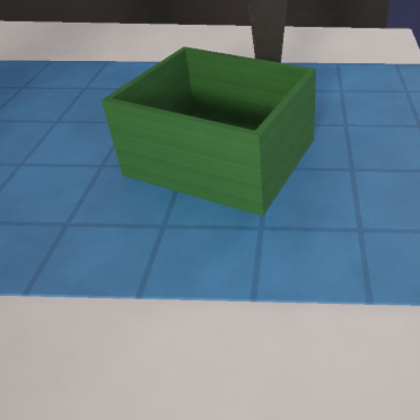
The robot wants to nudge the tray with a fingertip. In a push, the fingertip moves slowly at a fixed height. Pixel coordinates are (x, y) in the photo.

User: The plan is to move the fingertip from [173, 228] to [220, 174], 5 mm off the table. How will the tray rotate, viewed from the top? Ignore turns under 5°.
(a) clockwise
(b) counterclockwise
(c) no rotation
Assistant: b
